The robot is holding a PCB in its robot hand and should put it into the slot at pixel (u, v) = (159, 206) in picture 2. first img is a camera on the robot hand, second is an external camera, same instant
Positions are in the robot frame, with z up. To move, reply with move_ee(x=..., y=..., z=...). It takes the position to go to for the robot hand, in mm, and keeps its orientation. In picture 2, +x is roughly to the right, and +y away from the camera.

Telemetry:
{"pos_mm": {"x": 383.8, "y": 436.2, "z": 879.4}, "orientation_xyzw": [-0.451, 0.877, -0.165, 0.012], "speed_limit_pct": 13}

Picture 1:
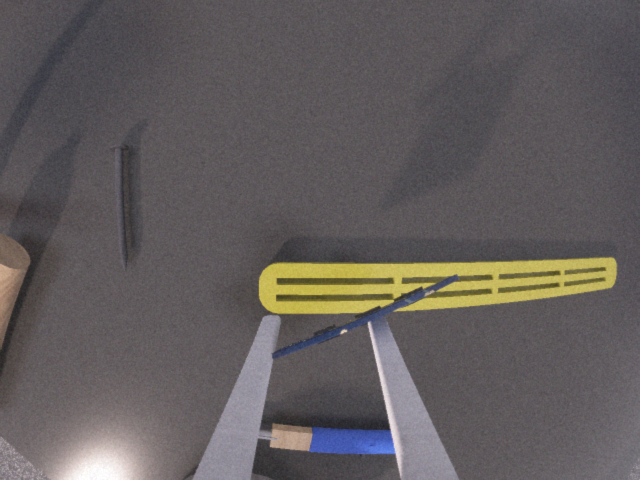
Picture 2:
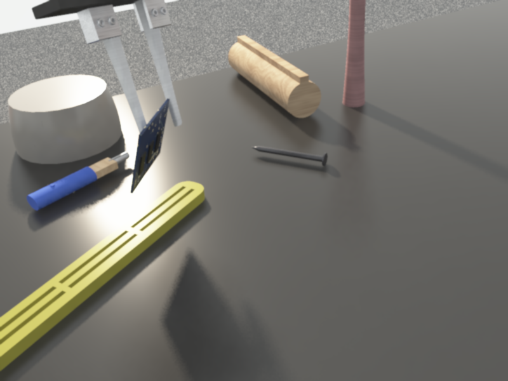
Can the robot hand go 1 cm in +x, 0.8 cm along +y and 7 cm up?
move_ee(x=393.8, y=444.2, z=949.4)
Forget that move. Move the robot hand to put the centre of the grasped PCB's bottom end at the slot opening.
move_ee(x=388.2, y=435.4, z=854.6)
